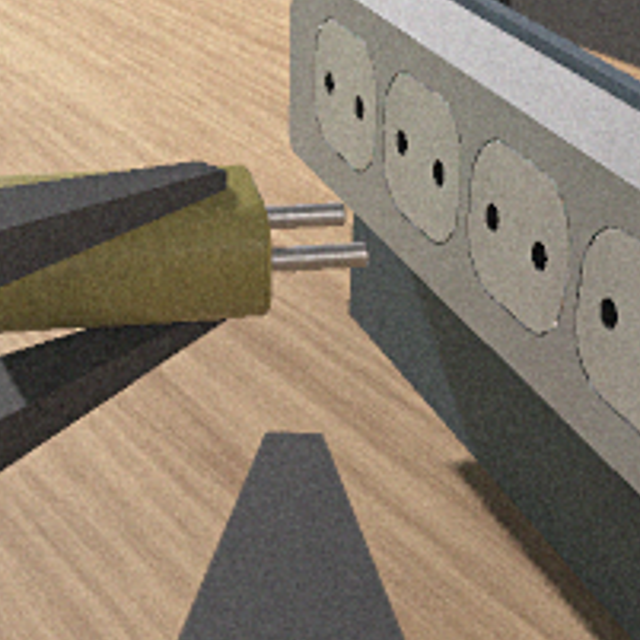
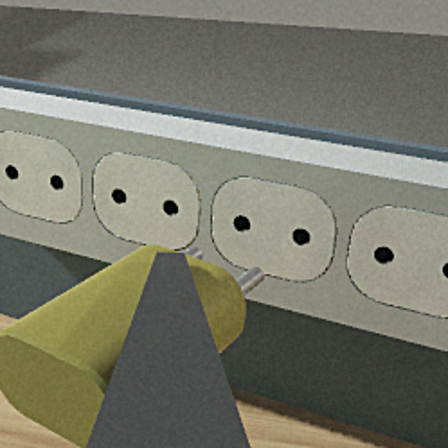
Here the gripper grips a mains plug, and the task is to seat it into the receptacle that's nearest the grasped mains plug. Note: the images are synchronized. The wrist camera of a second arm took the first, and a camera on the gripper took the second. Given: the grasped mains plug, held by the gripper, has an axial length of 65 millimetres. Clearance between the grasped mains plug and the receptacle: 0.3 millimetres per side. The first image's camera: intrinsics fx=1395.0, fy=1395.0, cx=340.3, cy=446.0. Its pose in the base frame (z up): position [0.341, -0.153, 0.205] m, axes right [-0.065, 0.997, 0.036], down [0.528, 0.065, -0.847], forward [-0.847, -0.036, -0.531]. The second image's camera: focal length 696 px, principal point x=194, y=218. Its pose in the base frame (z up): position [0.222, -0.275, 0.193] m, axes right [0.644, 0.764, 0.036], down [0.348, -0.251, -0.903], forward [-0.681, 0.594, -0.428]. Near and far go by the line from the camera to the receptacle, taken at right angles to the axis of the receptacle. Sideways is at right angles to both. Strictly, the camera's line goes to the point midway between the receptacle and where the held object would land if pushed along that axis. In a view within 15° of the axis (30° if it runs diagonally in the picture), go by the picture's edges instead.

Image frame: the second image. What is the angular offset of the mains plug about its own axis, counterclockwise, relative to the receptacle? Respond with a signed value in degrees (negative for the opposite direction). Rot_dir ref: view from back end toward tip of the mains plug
1

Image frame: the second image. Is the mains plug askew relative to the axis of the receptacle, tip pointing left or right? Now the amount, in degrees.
8 degrees right

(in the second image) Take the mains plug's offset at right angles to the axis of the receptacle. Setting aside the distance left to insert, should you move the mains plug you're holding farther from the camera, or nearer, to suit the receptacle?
Farther
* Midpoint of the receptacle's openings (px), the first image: x=515, y=236
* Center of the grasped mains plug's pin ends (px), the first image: x=355, y=233
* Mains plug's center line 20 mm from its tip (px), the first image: x=246, y=239
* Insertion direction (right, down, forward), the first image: [0.93, -0.17, 0.33]
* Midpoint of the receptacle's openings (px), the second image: x=271, y=230
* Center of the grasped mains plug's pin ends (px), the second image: x=226, y=263
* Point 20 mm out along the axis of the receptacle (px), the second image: x=248, y=258
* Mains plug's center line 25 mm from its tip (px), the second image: x=171, y=303
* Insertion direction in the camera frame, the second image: [0.41, -0.38, 0.83]
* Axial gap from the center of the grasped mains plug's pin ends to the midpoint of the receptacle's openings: 32.2 mm
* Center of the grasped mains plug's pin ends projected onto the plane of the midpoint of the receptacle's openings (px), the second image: x=266, y=217
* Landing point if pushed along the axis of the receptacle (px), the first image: x=512, y=213

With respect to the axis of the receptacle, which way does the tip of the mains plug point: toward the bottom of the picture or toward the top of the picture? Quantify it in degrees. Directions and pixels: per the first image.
4 degrees down

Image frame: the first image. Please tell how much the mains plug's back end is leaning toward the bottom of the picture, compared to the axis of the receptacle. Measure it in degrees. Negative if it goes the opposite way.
-4
